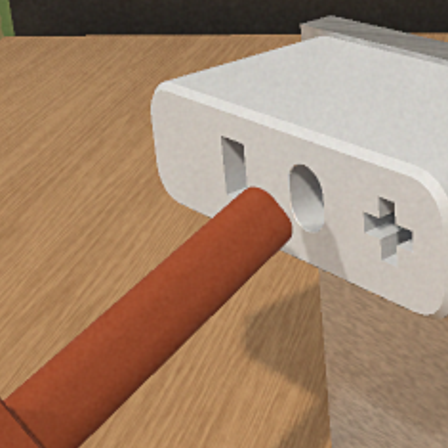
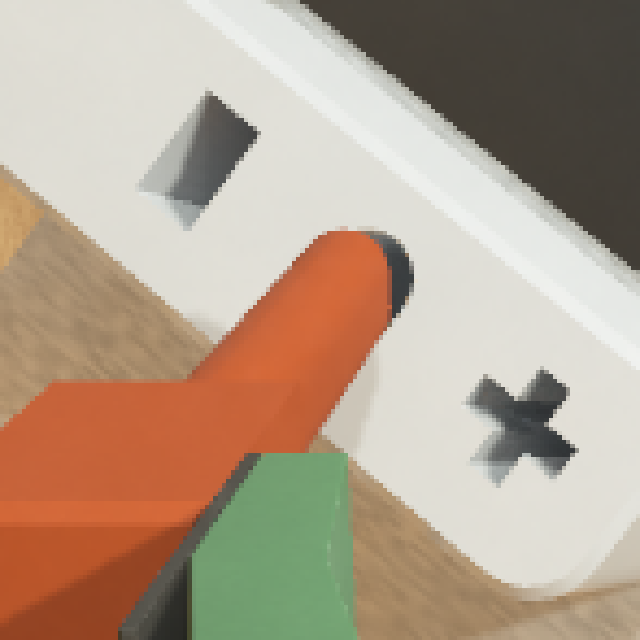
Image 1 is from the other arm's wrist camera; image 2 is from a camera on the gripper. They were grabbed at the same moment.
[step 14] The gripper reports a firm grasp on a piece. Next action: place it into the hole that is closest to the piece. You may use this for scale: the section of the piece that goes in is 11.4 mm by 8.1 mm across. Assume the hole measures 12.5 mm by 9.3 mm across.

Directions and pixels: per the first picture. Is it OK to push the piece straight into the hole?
No. Swing the piece's rear end 14.9° toward the top of the picture and 13.7° to the far side, pivoting on its tip. Twist it 37.0° clockwise, as seen from its rear end. Move the piece 3.2 mm to the far side. Then slide it straight in.
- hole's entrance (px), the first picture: (305, 198)
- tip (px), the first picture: (265, 215)
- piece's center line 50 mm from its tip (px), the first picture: (71, 396)
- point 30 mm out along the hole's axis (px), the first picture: (162, 256)
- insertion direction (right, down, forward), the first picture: [0.74, -0.27, 0.62]
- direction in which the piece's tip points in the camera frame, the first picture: [0.46, -0.44, 0.77]
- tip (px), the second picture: (345, 290)
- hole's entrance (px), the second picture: (356, 292)
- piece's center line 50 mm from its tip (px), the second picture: (226, 443)
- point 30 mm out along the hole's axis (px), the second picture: (228, 264)
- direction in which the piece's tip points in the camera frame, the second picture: [0.00, -0.26, 0.97]
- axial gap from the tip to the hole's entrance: 11.1 mm
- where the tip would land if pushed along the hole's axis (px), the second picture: (387, 299)
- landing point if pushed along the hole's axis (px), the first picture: (316, 195)
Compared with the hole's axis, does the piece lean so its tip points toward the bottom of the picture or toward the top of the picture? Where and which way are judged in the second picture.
up
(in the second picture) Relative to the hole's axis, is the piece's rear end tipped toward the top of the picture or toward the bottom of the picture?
down
